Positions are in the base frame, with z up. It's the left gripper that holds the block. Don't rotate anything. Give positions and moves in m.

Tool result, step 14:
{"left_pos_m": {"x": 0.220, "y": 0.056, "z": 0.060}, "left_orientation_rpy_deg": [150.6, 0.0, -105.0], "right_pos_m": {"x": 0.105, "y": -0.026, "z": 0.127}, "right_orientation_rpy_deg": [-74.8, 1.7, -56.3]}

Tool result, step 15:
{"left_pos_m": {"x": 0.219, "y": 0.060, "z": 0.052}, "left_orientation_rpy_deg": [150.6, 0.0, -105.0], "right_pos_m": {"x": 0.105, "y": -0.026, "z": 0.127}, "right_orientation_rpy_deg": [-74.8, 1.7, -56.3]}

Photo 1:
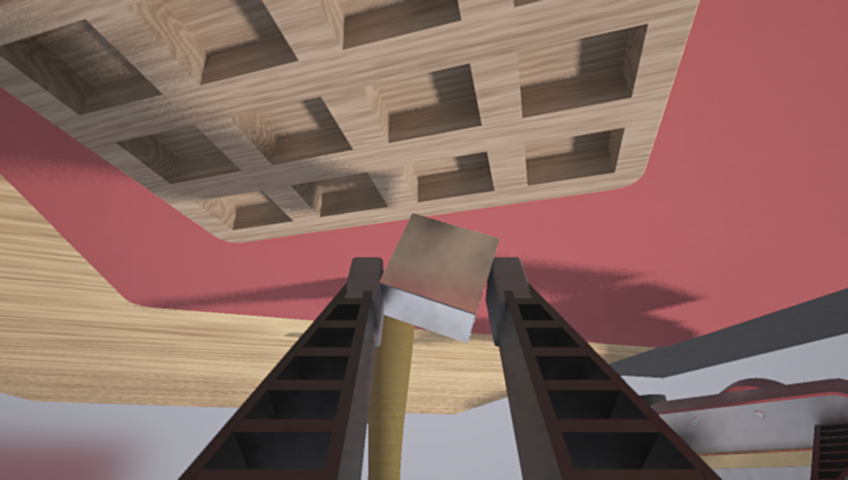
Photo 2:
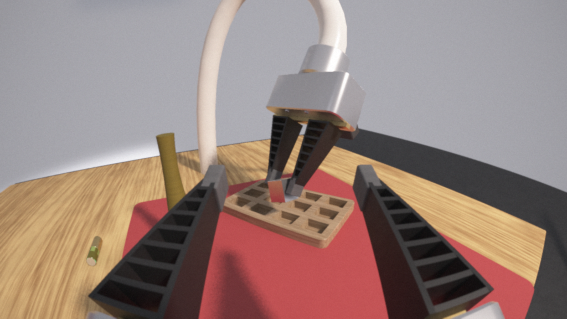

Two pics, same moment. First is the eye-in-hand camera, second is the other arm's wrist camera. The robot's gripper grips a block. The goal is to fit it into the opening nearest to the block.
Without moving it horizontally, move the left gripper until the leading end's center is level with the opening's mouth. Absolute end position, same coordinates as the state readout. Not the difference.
{"x": 0.219, "y": 0.060, "z": 0.026}
